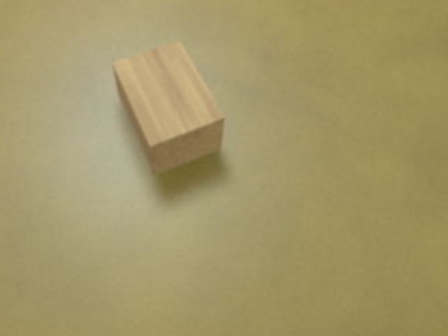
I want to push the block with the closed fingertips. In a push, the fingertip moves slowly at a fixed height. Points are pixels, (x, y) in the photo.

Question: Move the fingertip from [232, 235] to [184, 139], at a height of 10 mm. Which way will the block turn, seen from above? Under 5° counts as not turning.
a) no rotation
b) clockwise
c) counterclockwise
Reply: a
